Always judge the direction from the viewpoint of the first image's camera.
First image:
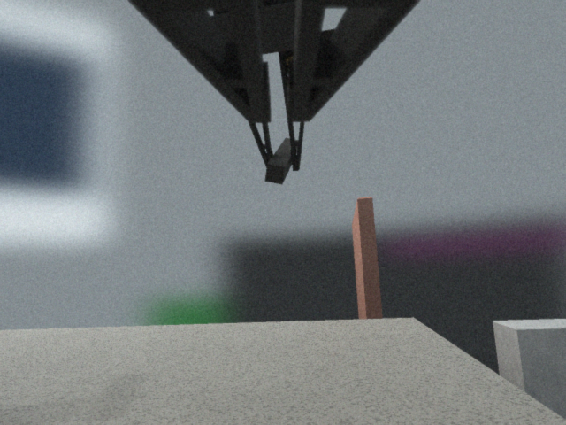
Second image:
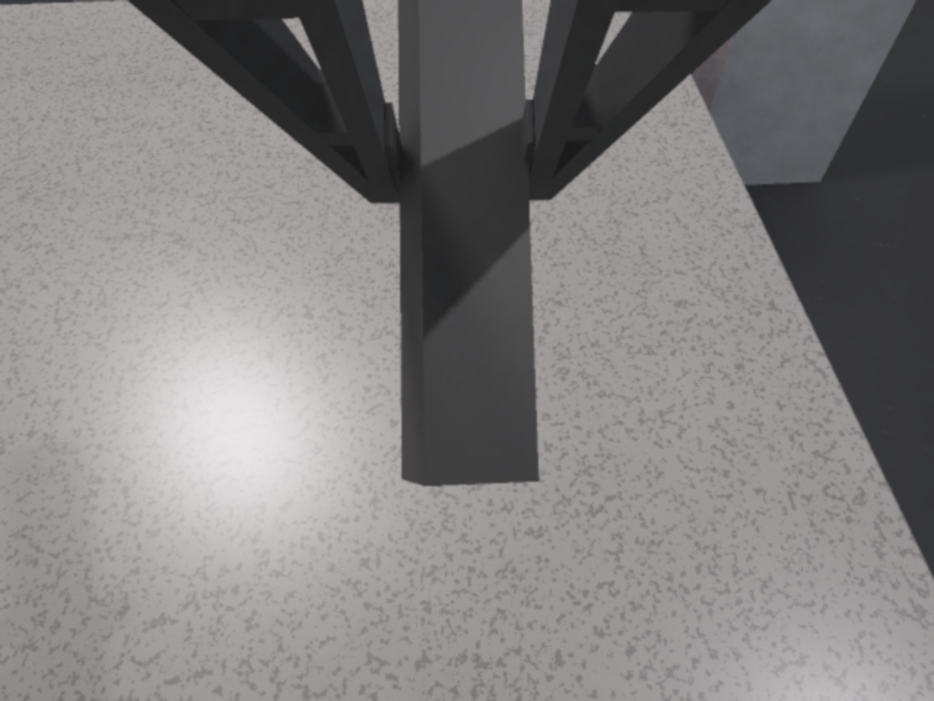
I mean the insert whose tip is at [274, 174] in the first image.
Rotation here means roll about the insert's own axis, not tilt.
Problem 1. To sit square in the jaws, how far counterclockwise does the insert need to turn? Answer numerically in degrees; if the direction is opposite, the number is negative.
17
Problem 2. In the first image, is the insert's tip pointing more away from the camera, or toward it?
Toward
